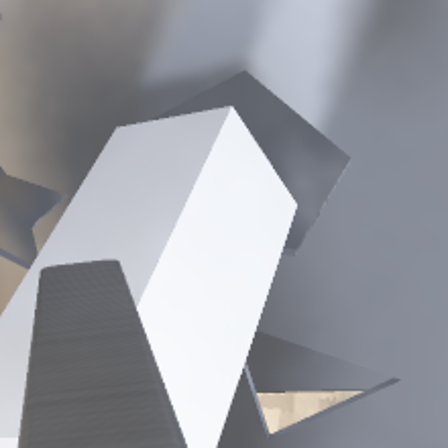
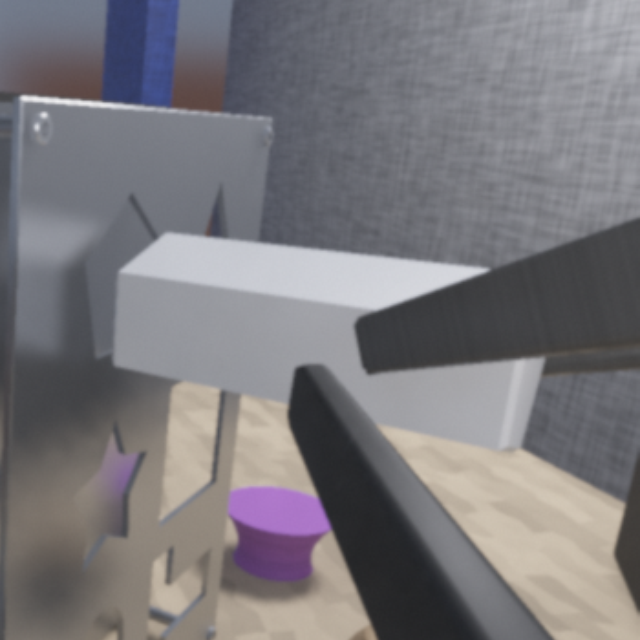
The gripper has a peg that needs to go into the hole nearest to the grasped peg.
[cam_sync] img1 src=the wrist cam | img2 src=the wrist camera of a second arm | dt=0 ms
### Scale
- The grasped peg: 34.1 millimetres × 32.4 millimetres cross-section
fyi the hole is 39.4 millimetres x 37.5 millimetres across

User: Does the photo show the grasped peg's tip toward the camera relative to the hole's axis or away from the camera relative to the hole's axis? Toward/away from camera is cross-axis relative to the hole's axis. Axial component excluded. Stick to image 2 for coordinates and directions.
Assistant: toward
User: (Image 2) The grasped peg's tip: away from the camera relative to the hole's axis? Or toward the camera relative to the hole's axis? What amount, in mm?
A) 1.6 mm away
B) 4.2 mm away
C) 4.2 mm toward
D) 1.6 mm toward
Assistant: D
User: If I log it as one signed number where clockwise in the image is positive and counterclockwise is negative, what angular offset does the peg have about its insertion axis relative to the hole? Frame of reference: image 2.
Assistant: 17°
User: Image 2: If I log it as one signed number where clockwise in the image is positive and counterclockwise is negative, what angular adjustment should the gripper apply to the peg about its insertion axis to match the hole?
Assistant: -17°
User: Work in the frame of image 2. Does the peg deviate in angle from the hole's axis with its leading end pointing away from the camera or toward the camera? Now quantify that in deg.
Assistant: 4° away
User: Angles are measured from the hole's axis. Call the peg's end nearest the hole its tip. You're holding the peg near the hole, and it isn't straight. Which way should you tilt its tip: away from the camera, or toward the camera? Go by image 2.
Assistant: toward
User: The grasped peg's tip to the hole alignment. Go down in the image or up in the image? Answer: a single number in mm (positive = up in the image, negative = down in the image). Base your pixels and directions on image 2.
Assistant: +5.5
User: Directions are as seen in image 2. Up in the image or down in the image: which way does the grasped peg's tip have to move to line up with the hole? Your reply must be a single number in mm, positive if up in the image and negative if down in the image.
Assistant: +5.5
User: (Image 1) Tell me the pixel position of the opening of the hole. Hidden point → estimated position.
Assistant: x=237, y=174
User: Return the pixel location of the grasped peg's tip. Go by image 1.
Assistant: x=197, y=187
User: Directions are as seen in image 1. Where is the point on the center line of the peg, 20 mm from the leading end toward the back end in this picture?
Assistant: x=167, y=252
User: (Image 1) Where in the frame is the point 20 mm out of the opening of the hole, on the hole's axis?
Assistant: x=211, y=242
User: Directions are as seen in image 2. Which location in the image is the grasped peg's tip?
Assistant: x=145, y=308
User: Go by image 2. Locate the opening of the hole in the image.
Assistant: x=125, y=281
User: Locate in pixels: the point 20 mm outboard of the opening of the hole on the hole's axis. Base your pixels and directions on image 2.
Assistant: x=204, y=292
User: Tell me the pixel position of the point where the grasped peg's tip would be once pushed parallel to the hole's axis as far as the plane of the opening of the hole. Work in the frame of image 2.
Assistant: x=118, y=303
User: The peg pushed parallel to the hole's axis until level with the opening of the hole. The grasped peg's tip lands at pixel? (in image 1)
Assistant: x=207, y=164
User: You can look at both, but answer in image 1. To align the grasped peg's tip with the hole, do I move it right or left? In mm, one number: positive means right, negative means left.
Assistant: +5.7
